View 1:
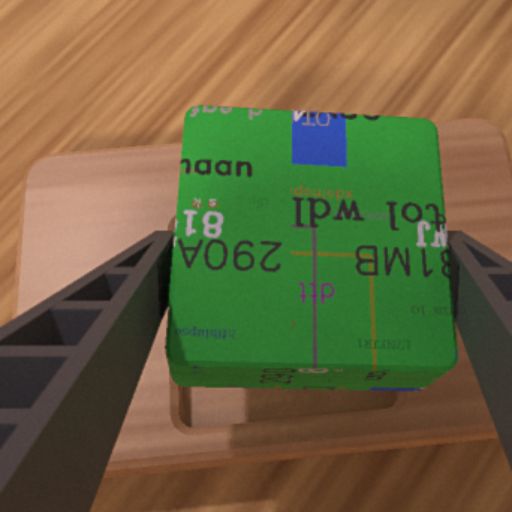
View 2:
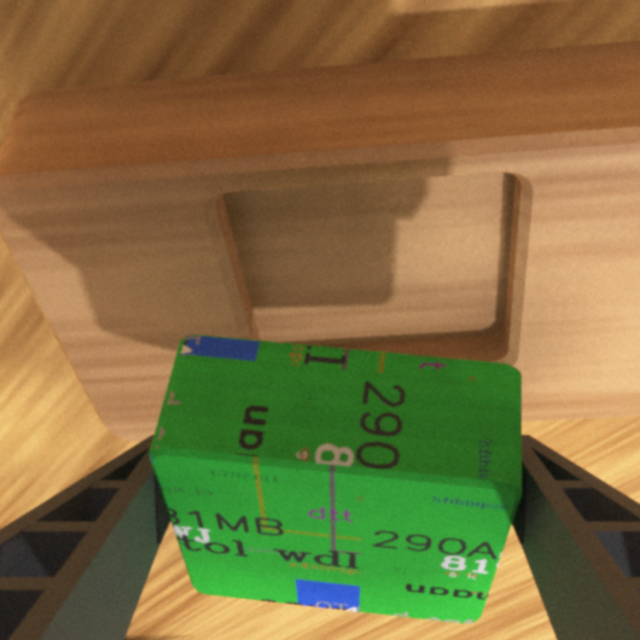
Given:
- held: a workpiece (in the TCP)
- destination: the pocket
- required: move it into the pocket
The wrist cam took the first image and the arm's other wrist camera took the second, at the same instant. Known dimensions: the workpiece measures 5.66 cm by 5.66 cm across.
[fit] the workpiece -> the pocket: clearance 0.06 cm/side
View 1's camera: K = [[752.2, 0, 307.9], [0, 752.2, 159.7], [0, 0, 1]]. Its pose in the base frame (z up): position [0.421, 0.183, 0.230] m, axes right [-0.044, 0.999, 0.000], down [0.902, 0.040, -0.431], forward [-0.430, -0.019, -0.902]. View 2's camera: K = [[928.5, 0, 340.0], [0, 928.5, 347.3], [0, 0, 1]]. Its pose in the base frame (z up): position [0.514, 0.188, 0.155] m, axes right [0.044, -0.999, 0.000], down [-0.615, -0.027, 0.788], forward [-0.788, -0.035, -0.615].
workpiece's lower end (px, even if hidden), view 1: (302, 264)
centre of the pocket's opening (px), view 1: (281, 306)
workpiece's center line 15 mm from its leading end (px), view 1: (309, 241)
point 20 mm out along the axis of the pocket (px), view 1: (279, 286)
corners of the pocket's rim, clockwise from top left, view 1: (173, 217), (372, 200), (402, 406), (178, 428)
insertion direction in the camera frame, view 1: [0.00, 0.43, 0.90]
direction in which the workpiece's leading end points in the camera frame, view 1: [-0.12, 0.45, 0.89]
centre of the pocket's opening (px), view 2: (375, 292)
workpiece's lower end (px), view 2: (348, 436)
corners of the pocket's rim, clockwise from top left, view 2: (210, 200), (523, 177), (508, 367), (260, 381)
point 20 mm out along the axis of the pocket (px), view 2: (377, 369)
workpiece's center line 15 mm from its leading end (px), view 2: (338, 508)
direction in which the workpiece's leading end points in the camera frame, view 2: [0.12, -0.80, 0.59]
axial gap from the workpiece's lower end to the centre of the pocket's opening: 35 mm
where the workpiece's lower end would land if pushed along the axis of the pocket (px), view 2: (347, 295)
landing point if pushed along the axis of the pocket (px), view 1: (303, 303)

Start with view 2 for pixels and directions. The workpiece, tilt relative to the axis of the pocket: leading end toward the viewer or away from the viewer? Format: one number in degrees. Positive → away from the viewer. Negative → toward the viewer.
-1

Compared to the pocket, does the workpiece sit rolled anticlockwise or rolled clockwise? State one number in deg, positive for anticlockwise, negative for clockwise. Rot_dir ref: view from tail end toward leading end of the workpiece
-5

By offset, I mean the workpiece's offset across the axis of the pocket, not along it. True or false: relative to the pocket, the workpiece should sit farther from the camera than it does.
False

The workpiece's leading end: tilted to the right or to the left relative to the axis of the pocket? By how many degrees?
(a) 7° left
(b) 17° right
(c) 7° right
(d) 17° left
c

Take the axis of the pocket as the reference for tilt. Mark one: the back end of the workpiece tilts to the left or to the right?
left

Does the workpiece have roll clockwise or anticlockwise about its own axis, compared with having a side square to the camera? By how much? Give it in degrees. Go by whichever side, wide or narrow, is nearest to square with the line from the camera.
4° anticlockwise

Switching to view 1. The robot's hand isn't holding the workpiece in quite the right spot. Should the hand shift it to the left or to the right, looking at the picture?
It should shift it to the left.

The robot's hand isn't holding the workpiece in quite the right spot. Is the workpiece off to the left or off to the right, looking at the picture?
It's off to the right.
